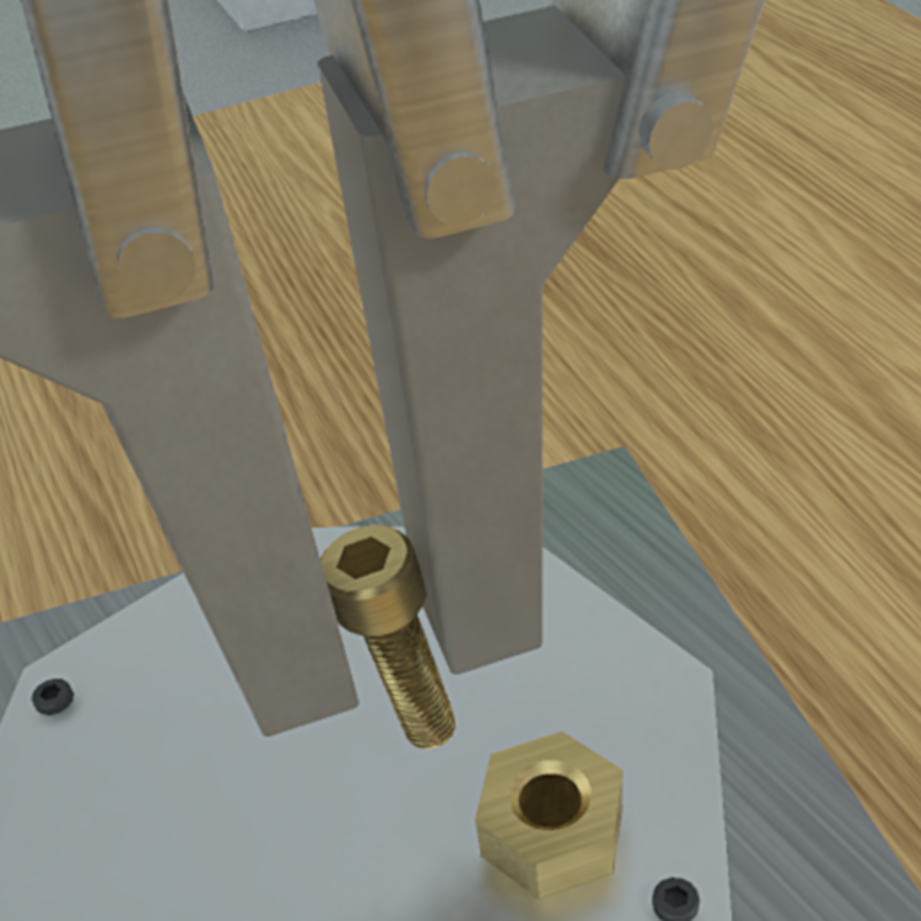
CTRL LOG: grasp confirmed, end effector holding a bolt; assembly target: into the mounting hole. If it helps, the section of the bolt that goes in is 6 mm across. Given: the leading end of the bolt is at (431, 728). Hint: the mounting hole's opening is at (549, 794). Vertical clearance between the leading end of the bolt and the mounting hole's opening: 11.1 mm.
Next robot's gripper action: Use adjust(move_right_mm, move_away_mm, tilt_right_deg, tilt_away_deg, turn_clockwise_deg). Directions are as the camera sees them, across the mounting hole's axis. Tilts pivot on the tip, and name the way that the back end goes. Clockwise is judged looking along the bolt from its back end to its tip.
adjust(12.4, -3.5, 6, 1, 0)
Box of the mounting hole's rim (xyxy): [518, 767, 581, 822]
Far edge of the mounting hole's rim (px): (545, 768)
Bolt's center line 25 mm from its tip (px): (373, 581)
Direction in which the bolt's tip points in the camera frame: [0.17, 0.63, 0.75]
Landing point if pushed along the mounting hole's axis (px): (441, 784)
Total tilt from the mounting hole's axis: 6 deg
